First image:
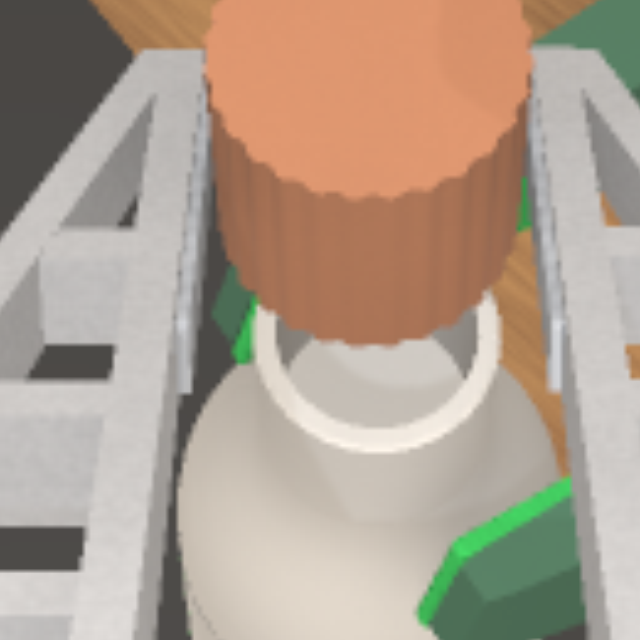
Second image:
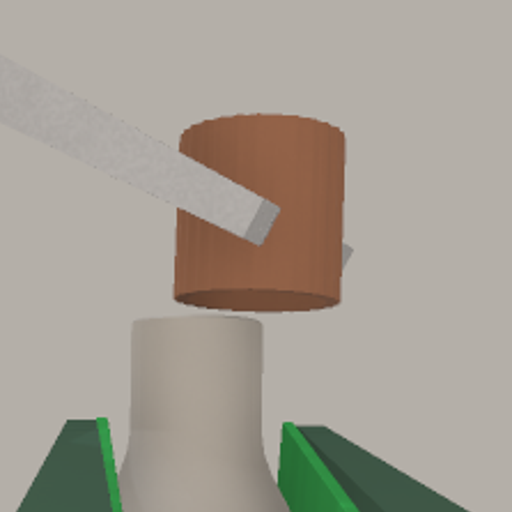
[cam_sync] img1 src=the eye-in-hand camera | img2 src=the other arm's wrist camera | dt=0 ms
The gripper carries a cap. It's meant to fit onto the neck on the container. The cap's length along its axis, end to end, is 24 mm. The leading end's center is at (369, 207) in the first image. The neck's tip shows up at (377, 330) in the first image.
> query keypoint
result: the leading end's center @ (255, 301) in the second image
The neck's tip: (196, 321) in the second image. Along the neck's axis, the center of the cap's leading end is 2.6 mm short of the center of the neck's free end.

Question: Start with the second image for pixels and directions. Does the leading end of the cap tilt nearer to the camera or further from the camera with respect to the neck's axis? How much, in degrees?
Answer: 0°
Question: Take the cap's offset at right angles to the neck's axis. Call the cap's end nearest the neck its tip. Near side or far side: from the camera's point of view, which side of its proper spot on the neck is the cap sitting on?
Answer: Near side
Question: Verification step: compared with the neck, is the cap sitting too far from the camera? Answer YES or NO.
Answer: NO
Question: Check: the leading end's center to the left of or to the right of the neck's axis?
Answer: Right
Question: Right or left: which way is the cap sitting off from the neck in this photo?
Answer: right
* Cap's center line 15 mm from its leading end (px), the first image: (368, 113)
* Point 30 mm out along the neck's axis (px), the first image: (384, 149)
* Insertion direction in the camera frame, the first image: [-0.01, 0.62, 0.79]
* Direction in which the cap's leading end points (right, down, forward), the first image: [0.01, 0.63, 0.77]
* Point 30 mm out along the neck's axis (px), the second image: (198, 124)
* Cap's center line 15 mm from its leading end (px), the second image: (259, 199)
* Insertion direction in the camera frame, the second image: [-0.02, 1.00, -0.06]
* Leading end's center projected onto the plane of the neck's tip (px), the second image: (255, 319)
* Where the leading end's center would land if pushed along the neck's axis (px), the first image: (368, 222)
